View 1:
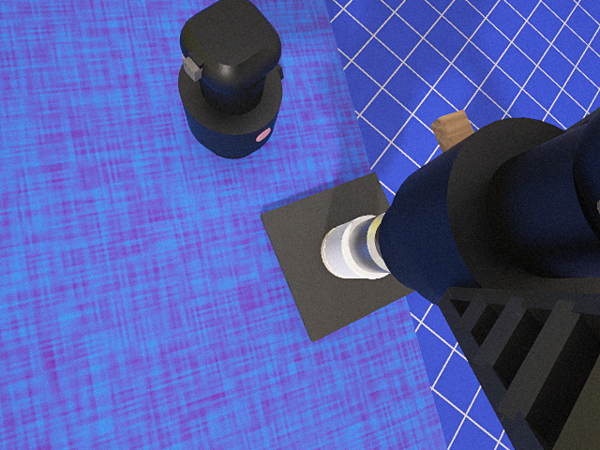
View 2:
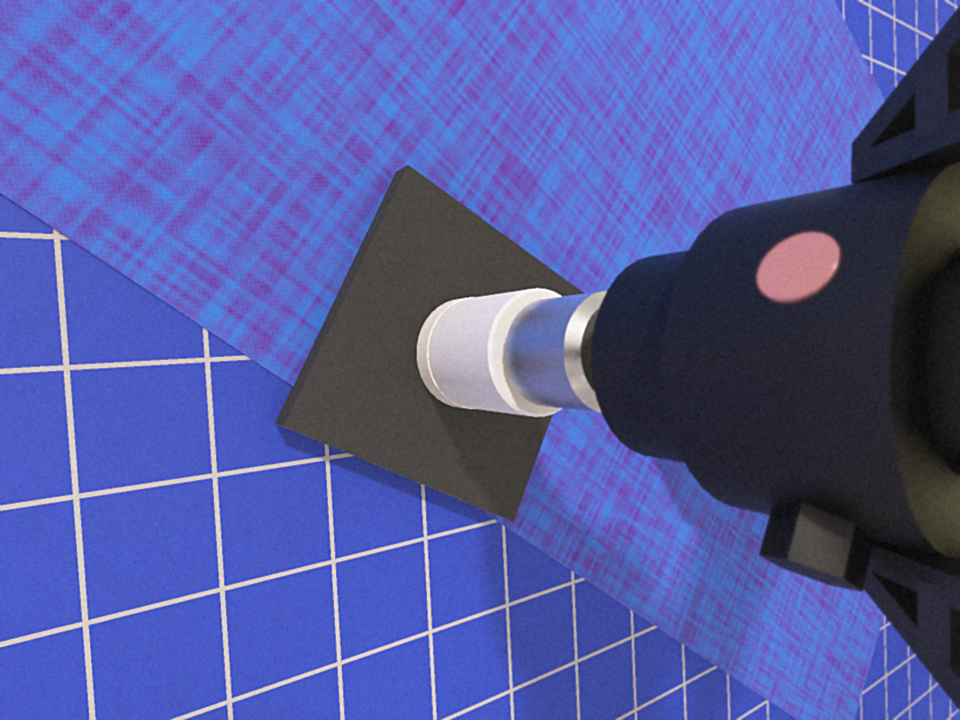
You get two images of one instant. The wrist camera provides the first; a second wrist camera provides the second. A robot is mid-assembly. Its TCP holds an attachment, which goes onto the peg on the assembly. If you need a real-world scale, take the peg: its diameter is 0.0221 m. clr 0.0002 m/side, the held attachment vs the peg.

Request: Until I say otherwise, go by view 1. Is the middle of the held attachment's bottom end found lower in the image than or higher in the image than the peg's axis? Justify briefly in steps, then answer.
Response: Leading end at (425, 241), peg at (398, 241)
Gap along the axis ≈ 11.8 mm
Pushed straight on, it lands at (405, 245)
Its miss has a component of 5.0 px toward the bottom of the picture
Scale that way ≈ 2.86 px/mm
Offset = 5.0 / 2.86 = 1.7 mm
Answer: Lower

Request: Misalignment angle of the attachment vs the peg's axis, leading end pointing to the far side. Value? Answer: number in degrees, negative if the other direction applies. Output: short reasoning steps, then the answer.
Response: If it were straight, the attachment would be seen about 34° from end-on
It's seen about 33° from end-on
Its back end leans 34 - 33 = 1° to the near side, so its leading end points to the far side
Answer: 1

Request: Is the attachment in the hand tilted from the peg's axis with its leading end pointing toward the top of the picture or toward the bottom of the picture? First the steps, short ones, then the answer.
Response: Leading end at (425, 241)
30 mm back along its center line: (500, 223)
If it were straight, that would be at (503, 228)
The difference has a component of 5.1 px toward the top of the picture
At about 4.46 px/mm, that's 5.1 / 4.46 = 1.1 mm
Its back end leans asin(1.1 / 30) = 2° that way, so its leading end points toward the bottom of the picture
Answer: Down

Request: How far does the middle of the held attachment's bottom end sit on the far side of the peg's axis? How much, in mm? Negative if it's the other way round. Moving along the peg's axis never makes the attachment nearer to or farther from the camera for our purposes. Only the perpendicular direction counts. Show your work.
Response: View 1: leading end at (425, 241), peg at (398, 241)
View 2: leading end at (660, 356), peg at (618, 352)
Let g be the gap along the axis, d the offset away from view 1's camera, and s the offset downward in view 1
s ≈ 1.8 mm
In view 1 it looks 7.9 mm out along the axis: 0.5 g + 0.87 d - 0.01 s = 7.9
In view 2 it looks 6.5 mm out along the axis: 0.72 g - 0.44 d - 0.54 s = 6.5
Solving: g = 11.8 mm, d = 2.3 mm
Answer: 2.3
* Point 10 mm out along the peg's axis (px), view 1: (414, 238)
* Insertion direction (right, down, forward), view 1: [-0.21, 0.15, 0.97]
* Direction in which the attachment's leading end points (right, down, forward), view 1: [-0.19, 0.18, 0.96]
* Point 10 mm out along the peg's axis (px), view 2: (663, 351)
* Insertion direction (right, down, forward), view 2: [-0.55, -0.01, 0.84]
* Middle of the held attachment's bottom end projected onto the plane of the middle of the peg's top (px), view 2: (606, 356)

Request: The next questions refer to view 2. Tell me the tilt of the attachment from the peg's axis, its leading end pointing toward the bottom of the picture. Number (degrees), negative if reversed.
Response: -1
